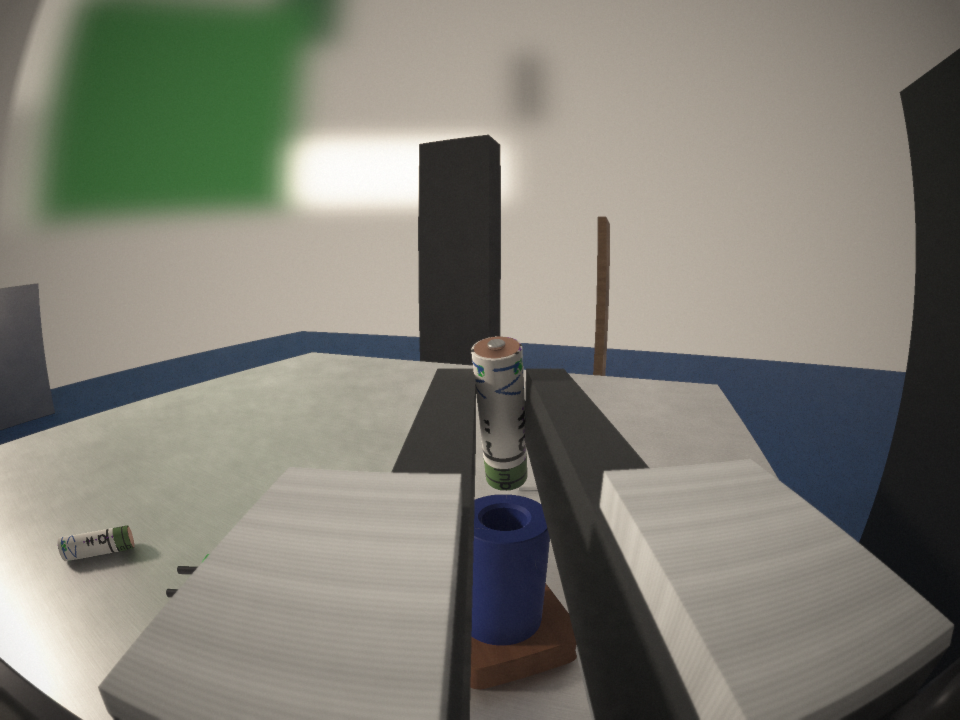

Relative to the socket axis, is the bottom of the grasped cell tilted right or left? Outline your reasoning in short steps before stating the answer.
Bottom at (506, 476)
50 mm back along its center line: (496, 346)
If it were straight, that would be at (509, 331)
The difference has a component of 12.0 px left
At about 3.38 px/mm, that's 12.0 / 3.38 = 3.6 mm
Its tail end leans asin(3.6 / 50) = 4° that way, so its bottom points right
=> Right

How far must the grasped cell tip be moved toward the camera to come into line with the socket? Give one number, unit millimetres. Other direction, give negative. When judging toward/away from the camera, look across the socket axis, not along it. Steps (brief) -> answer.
Bottom at (506, 476), socket at (504, 516)
Gap along the axis ≈ 12.4 mm
Pushed straight in, it lands at (505, 507)
Its miss has a component of 9.0 px away from the camera
Scale that way ≈ 1.48 px/mm
Offset = 9.0 / 1.48 = 6.1 mm
=> 6.1

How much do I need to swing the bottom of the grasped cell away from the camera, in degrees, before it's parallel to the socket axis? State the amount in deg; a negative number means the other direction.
-17

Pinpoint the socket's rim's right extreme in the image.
(527, 516)

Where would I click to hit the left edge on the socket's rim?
(481, 515)

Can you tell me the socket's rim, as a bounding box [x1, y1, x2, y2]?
[481, 504, 527, 528]

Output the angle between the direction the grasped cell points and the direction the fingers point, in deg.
73 degrees

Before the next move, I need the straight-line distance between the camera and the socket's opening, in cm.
15.0 cm

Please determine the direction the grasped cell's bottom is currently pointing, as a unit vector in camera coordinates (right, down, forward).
[0.09, 0.88, 0.48]

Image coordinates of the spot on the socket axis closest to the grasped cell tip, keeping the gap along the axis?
(505, 484)
